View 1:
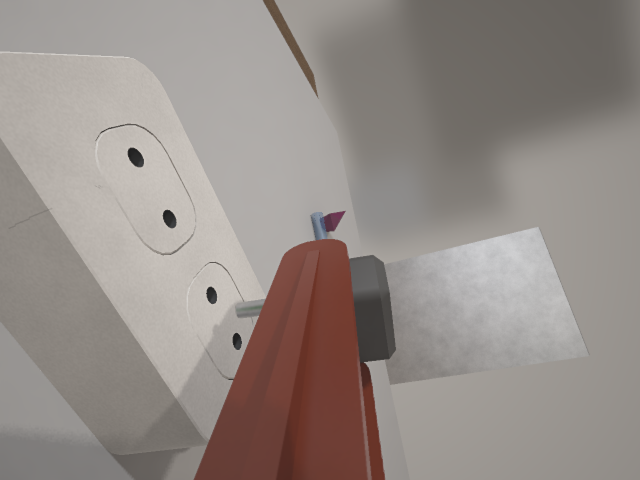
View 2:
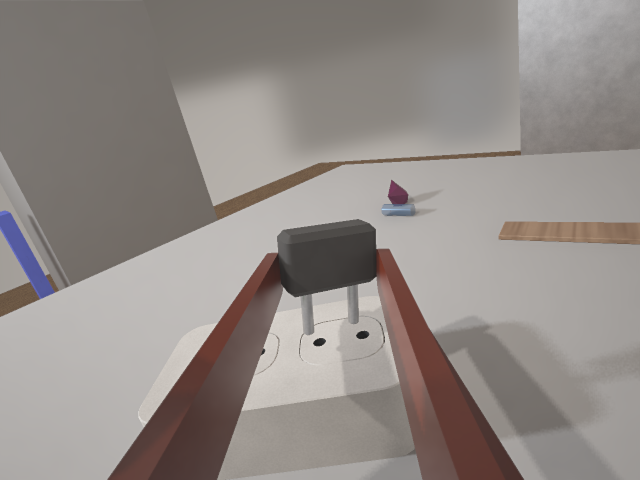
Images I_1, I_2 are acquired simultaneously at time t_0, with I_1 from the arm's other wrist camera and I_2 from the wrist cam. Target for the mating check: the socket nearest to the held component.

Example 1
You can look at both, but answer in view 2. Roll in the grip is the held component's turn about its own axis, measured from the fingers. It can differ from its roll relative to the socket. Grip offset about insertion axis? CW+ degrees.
-24°
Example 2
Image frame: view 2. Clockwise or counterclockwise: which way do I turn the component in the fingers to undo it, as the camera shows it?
clockwise
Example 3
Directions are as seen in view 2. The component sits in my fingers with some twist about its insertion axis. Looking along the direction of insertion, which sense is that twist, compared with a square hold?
Counterclockwise
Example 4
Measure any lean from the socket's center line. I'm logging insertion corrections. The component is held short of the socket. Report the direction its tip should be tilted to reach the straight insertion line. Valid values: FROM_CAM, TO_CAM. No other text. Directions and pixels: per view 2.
FROM_CAM
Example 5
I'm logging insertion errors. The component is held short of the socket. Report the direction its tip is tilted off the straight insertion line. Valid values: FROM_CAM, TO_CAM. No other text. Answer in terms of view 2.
TO_CAM
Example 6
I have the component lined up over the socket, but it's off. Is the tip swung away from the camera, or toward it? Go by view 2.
Toward the camera.
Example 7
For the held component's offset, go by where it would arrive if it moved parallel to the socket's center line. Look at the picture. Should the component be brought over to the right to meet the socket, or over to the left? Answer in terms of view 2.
right
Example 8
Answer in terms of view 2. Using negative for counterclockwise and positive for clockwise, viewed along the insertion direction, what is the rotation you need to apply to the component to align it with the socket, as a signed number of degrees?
+23°
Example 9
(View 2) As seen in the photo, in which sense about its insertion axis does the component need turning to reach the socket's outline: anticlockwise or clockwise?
clockwise
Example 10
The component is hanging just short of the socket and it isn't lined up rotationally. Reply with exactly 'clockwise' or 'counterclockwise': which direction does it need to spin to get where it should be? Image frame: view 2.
clockwise
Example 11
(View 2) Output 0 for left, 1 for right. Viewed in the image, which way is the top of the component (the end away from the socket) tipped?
1
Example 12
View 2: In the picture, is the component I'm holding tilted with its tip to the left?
Yes
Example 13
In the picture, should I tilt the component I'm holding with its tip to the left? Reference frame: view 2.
No
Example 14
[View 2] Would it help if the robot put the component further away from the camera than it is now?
Yes
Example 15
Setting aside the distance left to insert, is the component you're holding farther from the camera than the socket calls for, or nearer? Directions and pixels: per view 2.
Nearer
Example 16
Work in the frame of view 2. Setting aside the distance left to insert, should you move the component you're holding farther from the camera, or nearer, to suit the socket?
Farther
